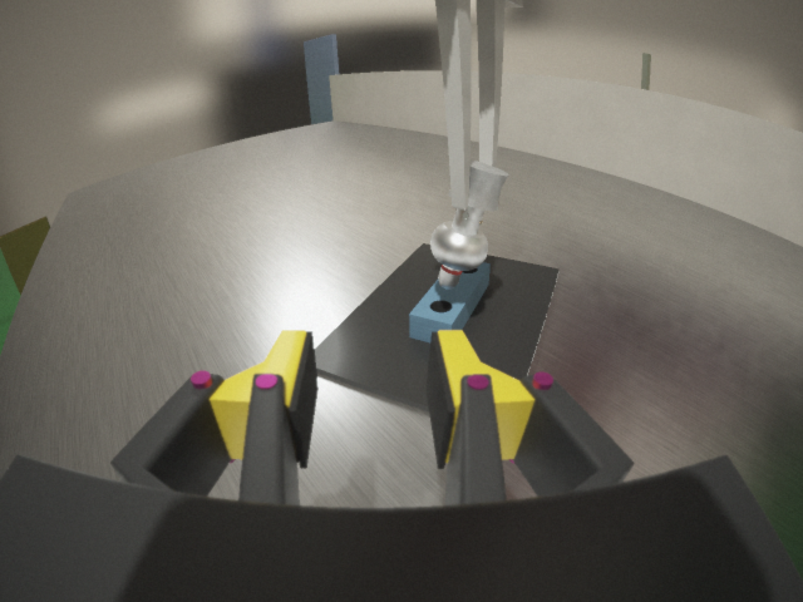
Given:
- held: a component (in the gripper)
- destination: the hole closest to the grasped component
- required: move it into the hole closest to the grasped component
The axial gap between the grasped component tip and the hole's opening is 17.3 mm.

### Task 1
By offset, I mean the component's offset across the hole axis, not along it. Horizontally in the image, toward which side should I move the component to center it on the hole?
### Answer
The left.
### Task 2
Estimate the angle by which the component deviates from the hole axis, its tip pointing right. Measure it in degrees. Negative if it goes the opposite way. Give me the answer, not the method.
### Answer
-15
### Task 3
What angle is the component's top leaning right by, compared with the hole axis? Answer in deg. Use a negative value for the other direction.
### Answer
15
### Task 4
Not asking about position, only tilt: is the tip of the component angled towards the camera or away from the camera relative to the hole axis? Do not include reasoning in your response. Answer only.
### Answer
towards
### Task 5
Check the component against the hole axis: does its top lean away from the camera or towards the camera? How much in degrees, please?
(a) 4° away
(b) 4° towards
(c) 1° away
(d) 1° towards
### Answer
a
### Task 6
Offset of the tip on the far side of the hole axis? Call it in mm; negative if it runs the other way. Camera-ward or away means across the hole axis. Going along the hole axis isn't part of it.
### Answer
-2
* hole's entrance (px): (441, 306)
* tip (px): (446, 285)
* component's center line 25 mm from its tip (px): (457, 251)
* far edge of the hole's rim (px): (441, 300)
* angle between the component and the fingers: 16°
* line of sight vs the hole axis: 56°
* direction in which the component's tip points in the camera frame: [-0.22, 0.85, 0.48]
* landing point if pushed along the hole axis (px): (445, 308)
